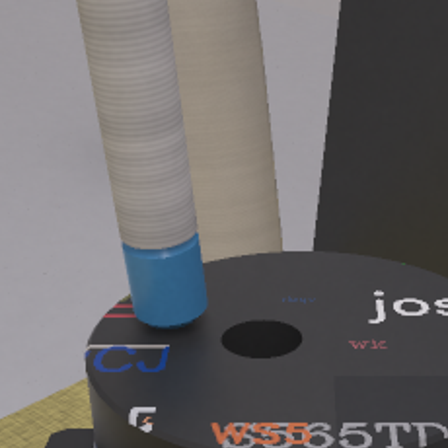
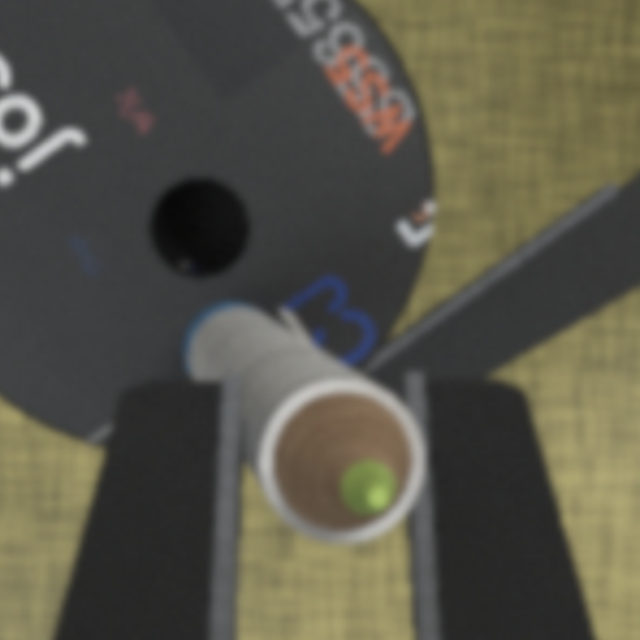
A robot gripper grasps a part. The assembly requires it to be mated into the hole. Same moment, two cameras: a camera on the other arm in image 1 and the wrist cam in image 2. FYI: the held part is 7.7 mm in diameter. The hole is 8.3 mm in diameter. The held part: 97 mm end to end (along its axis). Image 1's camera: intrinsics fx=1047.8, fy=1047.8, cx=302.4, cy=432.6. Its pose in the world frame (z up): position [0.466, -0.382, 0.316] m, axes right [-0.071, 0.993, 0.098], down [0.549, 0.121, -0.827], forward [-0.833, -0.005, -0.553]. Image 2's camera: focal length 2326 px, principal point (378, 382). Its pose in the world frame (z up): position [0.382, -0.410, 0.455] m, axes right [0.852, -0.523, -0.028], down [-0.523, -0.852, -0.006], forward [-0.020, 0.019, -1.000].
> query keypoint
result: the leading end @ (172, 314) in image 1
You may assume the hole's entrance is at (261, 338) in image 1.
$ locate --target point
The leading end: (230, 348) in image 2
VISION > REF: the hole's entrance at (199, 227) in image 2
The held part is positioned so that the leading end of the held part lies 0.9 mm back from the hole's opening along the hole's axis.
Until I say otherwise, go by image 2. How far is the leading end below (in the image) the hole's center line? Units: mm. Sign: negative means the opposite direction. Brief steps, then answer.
Leading end at (230, 348), hole at (199, 227)
Gap along the axis ≈ 0.9 mm
Pushed straight in, it lands at (230, 348)
Its miss has a component of 120.3 px down in the image
Scale that way ≈ 12.14 px/mm
Offset = 120.3 / 12.14 = 9.9 mm
Final answer: 9.9
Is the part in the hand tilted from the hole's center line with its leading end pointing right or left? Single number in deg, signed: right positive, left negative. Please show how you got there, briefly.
Leading end at (230, 348)
50 mm back along its center line: (282, 400)
If it were straight, that would be at (198, 401)
The difference has a component of 83.8 px right
At about 16.46 px/mm, that's 83.8 / 16.46 = 5.1 mm
Its tail end leans asin(5.1 / 50) = 6° that way, so its leading end points left
Final answer: -6
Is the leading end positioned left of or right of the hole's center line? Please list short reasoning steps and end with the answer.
Leading end at (230, 348), hole at (199, 227)
Gap along the axis ≈ 0.9 mm
Pushed straight in, it lands at (230, 348)
Its miss has a component of 30.4 px right
Scale that way ≈ 12.16 px/mm
Offset = 30.4 / 12.16 = 2.5 mm
Final answer: right
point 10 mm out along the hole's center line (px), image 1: (259, 247)
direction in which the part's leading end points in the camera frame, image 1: [0.06, 0.79, 0.62]
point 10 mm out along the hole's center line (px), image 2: (193, 229)
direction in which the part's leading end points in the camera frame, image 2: [-0.13, -0.08, 0.99]
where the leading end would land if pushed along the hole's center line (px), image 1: (172, 321)
